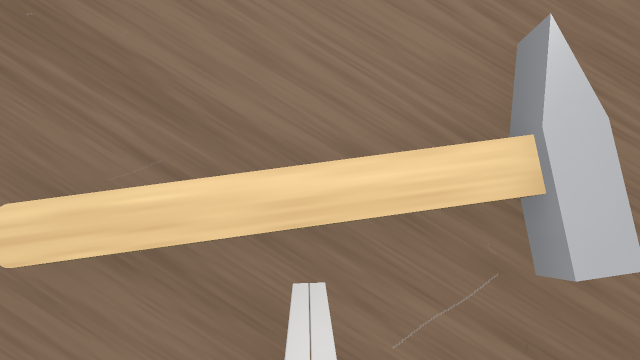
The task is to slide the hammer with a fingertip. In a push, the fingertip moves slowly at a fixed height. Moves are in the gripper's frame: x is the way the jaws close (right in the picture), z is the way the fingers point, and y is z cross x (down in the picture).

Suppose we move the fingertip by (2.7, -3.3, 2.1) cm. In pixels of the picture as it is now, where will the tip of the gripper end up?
(381, 181)

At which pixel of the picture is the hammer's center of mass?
(530, 174)

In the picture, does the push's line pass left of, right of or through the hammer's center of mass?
Left of it

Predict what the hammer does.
It slides, and turns clockwise by about 15° (seen from above).

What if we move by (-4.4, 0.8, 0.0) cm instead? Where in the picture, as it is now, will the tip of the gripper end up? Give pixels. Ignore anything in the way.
(182, 321)

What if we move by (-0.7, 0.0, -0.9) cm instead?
(287, 316)
